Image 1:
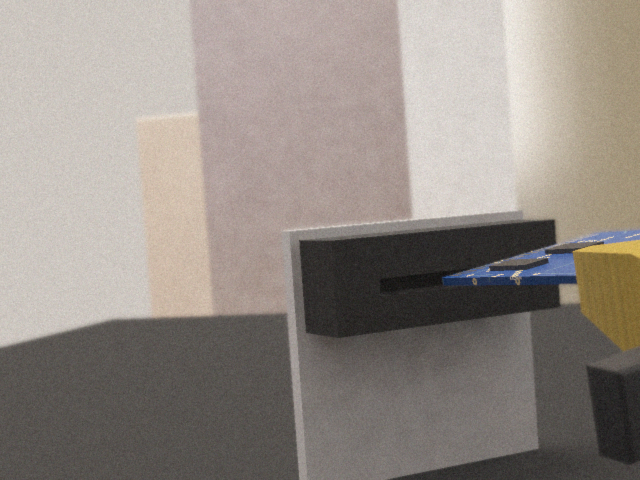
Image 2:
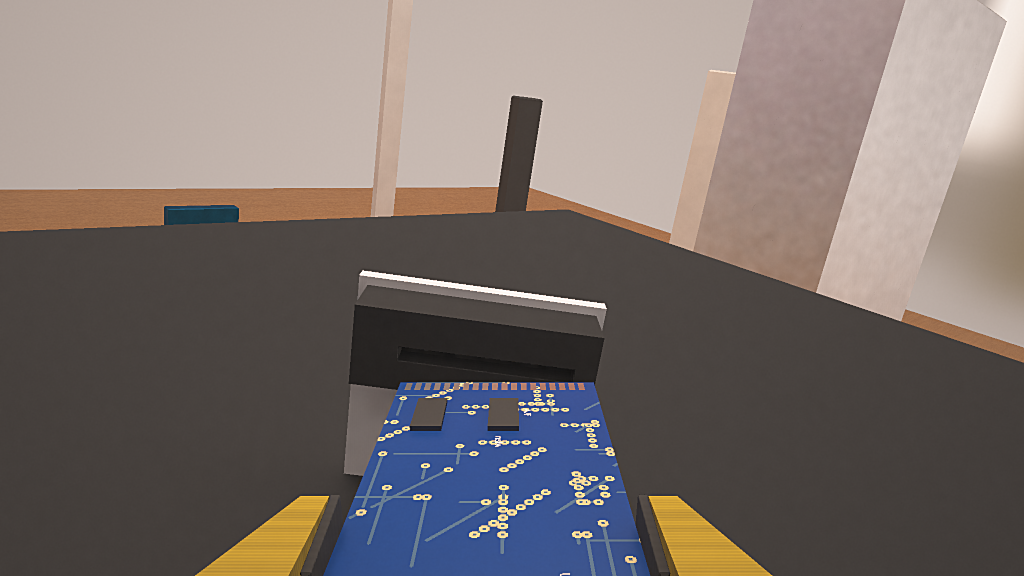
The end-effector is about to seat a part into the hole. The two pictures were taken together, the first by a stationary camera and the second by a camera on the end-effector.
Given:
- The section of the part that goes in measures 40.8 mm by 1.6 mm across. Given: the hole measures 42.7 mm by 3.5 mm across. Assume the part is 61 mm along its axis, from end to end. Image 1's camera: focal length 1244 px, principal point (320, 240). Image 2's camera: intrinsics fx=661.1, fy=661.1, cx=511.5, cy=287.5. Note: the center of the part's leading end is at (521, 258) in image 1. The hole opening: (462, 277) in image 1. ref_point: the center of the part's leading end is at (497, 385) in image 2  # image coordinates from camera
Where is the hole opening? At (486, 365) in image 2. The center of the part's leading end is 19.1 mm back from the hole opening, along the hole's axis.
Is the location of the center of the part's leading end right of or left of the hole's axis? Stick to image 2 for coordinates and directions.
Right
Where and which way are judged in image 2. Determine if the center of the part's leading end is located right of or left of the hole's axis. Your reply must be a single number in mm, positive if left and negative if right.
-2.7
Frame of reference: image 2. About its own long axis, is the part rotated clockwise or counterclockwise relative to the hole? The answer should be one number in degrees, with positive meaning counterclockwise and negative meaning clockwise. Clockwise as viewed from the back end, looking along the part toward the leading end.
8
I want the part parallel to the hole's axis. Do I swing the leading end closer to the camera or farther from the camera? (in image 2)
Closer
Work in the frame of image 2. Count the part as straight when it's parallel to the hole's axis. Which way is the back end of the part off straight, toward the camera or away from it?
Toward the camera, by 3°.
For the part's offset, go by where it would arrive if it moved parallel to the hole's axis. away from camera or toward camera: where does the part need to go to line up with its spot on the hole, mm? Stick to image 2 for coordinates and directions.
away from camera, 4.3 mm
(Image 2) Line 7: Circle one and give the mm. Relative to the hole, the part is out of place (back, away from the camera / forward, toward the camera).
Forward, toward the camera, 4.3 mm
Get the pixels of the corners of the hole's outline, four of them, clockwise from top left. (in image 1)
(380, 279), (538, 261), (539, 276), (381, 295)
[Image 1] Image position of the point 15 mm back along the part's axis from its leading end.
(566, 256)
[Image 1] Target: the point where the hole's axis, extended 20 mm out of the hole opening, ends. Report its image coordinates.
(517, 280)
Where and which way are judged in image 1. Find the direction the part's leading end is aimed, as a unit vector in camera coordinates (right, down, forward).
[-0.45, 0.04, 0.89]
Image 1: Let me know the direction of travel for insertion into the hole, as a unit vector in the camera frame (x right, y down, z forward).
[-0.47, -0.01, 0.88]
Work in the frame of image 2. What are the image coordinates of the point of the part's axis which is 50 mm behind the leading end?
(489, 532)
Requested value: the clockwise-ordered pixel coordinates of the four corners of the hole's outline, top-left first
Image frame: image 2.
(398, 347), (574, 370), (572, 383), (397, 360)
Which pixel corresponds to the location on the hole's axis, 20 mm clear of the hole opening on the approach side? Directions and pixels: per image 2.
(483, 405)
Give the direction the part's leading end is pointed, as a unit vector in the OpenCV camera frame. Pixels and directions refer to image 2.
[0.00, -0.27, 0.96]
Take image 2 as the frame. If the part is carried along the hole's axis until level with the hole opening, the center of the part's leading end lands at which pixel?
(498, 349)
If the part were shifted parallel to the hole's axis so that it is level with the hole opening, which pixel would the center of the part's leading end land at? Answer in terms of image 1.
(469, 256)
